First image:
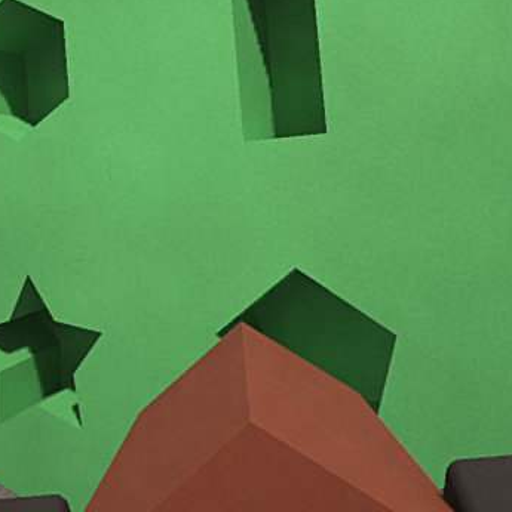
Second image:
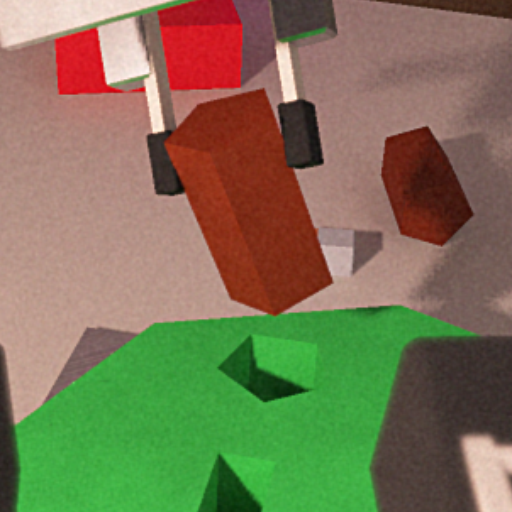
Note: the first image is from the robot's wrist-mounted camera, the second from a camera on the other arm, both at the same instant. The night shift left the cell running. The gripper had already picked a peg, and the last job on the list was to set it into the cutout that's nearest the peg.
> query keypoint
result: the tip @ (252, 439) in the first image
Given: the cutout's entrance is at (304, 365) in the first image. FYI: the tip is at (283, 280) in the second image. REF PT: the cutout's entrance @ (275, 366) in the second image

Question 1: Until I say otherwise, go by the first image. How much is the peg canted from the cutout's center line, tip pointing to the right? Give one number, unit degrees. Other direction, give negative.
-19

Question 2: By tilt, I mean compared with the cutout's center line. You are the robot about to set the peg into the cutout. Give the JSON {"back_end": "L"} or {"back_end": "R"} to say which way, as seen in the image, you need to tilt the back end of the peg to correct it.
{"back_end": "L"}

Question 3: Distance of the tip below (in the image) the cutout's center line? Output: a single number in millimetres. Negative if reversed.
1

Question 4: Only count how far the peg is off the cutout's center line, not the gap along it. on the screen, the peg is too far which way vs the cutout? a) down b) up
a

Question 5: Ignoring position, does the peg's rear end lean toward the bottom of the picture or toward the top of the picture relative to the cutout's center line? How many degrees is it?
8° up

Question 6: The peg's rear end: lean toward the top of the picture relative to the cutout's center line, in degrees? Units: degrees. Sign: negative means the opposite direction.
8

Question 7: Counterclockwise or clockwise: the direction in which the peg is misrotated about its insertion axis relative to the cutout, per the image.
counterclockwise

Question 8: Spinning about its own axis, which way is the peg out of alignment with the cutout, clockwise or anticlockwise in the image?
It's out anticlockwise.
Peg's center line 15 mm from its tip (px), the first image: (255, 476)
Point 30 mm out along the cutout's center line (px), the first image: (256, 427)
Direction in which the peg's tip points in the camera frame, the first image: [0.02, 0.13, 0.99]
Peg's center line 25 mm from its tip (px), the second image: (257, 212)
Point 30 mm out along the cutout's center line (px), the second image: (281, 286)
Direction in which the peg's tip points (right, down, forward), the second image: [0.36, 0.75, 0.55]
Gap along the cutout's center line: 31 mm
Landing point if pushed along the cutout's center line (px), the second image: (277, 363)
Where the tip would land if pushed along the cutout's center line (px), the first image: (302, 372)

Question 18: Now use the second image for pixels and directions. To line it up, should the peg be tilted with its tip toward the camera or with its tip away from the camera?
Tilt it 4° with its tip toward the camera.
